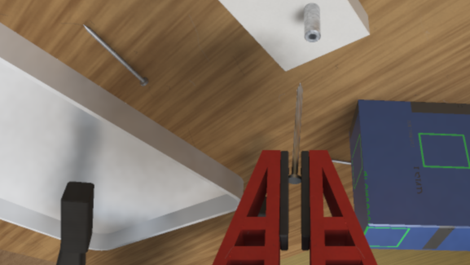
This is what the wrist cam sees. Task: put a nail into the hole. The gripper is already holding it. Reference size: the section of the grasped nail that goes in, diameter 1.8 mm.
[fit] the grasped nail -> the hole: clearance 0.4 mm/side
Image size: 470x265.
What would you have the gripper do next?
Swing the nail's rear end 3.2° to the right, pivoting on its tip. Move the nail 4 mm to the right and 3 mm nearer to the camera. Then push it straight in.

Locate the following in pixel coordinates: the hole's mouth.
x=312, y=37

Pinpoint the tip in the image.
x=300, y=82

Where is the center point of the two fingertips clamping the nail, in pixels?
x=294, y=159

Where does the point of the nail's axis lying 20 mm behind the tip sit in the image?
x=297, y=135

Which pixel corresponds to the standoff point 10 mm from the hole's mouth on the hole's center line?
x=313, y=60

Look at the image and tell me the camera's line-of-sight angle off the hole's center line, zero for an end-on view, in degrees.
44.1

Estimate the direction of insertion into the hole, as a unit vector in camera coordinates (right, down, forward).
[0.00, -0.88, 0.48]

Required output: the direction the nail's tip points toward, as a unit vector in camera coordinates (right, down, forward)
[0.06, -0.88, 0.47]

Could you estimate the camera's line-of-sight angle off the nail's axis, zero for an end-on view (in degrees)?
50.0

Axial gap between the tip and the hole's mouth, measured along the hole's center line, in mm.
16 mm

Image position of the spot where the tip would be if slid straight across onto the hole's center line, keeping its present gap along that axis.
x=313, y=75

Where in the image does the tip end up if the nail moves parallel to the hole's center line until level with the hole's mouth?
x=300, y=44
